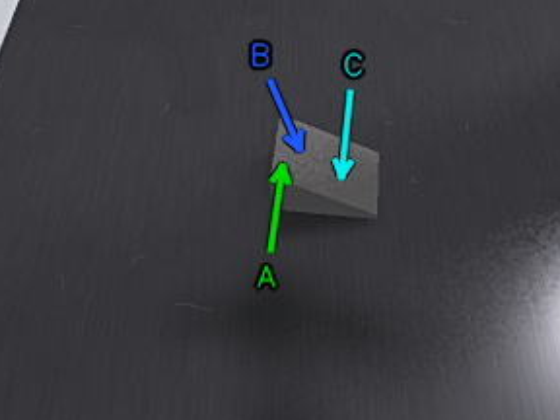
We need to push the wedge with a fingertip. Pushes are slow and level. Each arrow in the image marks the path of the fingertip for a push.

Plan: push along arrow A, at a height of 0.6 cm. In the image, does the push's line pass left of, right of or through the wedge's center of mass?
Left of it

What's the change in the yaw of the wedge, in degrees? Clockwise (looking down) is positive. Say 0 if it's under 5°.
63
